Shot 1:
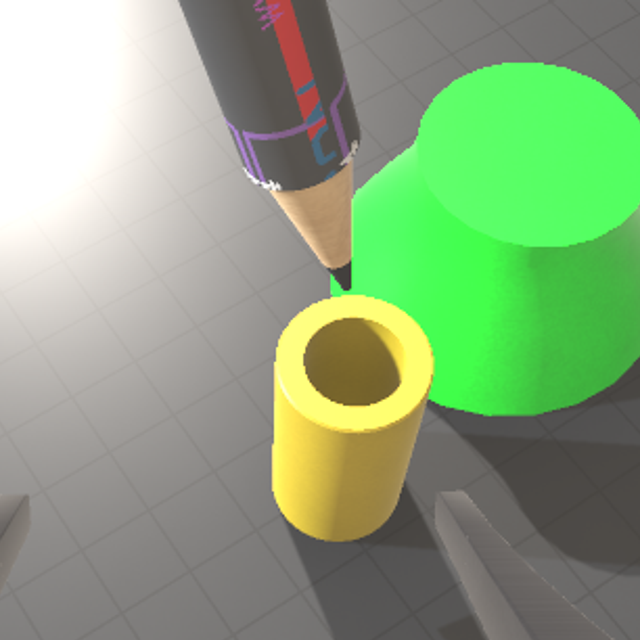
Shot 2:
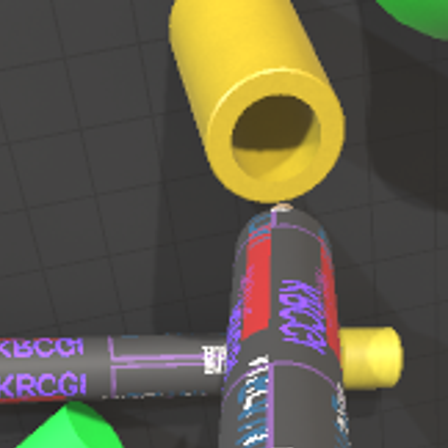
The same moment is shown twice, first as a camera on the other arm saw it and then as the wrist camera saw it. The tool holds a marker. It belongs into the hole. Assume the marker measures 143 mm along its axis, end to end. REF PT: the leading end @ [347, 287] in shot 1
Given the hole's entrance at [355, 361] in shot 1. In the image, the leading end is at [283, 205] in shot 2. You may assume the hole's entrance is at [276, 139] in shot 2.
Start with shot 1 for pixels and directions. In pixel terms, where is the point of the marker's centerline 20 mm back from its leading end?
[310, 173]

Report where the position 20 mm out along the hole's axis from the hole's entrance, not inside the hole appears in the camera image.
[367, 282]

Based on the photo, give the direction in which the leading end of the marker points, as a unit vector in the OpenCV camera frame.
[0.29, 0.49, 0.82]

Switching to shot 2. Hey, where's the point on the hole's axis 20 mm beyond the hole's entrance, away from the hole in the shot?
[301, 201]

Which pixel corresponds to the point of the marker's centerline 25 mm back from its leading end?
[283, 258]

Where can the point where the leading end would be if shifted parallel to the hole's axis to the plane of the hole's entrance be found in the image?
[258, 140]

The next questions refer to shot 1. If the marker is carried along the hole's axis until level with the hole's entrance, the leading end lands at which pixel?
[336, 368]

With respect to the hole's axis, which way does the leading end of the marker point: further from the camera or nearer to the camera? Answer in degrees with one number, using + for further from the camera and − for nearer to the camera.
-4

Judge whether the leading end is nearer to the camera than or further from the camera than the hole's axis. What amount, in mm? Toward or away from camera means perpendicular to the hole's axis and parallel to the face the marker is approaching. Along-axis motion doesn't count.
Nearer, 1.7 mm

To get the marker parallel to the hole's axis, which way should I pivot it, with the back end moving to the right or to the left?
Right

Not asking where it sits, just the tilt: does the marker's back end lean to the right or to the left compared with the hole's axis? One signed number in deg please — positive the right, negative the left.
-17

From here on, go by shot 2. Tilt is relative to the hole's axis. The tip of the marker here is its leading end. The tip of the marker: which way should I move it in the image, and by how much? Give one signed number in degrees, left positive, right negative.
6°

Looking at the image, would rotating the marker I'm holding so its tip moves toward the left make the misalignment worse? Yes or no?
No

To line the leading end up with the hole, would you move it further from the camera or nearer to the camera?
Further

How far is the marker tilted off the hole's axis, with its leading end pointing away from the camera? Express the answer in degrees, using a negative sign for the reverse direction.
17

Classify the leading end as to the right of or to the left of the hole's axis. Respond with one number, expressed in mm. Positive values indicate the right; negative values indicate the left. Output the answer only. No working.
-2.8

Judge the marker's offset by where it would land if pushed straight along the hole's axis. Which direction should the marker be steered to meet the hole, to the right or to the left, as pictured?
It should be steered to the right.
